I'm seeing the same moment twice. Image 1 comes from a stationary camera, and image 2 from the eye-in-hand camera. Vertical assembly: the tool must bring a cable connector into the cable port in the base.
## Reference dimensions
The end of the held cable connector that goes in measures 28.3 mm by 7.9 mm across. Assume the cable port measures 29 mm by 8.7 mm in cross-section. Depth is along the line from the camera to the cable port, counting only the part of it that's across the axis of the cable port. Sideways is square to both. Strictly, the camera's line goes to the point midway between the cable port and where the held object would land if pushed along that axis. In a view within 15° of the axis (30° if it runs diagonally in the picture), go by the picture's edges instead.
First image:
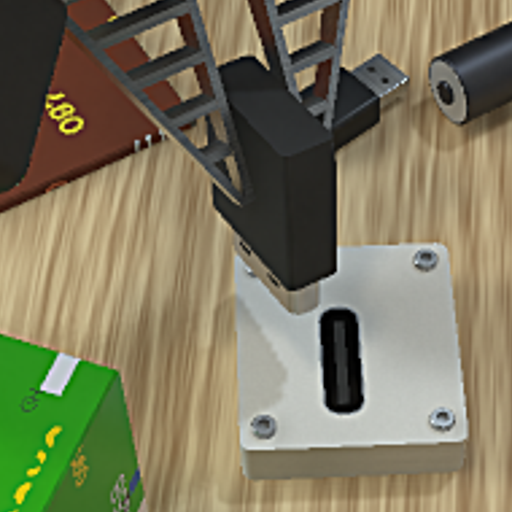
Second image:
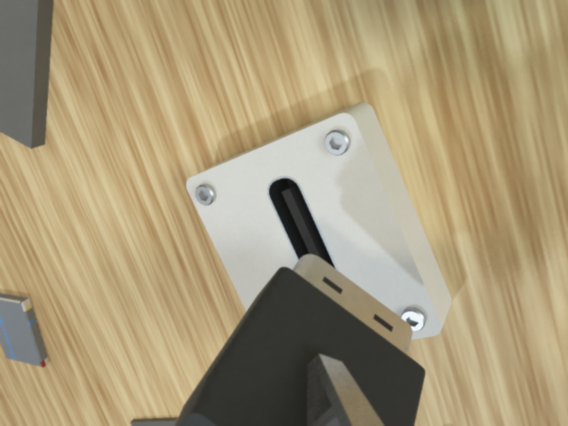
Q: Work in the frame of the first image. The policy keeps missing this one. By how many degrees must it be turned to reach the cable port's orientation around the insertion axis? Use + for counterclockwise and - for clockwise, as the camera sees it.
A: -29°
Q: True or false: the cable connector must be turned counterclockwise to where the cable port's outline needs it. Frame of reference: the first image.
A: False
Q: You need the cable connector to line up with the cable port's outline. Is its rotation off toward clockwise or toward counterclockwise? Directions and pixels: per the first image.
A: It's off toward counterclockwise.
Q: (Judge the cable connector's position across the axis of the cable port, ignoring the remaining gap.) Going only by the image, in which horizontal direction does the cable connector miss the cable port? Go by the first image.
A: Leftward
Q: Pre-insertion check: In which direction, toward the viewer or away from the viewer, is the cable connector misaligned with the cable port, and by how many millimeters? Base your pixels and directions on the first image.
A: Away from the viewer, 12.3 mm
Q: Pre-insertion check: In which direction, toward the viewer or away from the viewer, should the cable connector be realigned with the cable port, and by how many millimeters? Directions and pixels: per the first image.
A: Toward the viewer, 12.3 mm
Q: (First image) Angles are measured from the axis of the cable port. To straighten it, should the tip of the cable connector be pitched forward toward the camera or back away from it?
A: The tip should be pitched back away from the camera.
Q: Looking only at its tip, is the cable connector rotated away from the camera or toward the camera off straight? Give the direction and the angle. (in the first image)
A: Toward the camera, 8°
